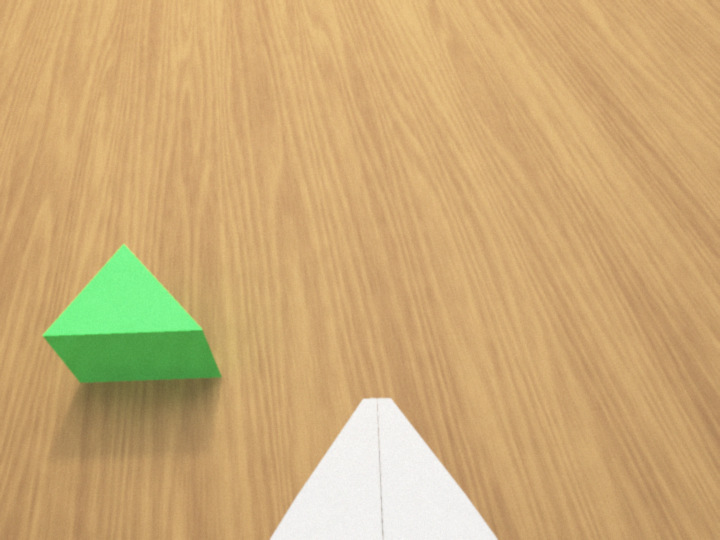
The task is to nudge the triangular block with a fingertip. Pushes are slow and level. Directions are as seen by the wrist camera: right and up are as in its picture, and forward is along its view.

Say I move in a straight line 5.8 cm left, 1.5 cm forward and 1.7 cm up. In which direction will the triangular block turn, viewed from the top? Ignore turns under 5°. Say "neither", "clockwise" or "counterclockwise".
neither

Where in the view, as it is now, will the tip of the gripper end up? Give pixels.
(167, 334)

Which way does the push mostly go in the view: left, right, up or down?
left
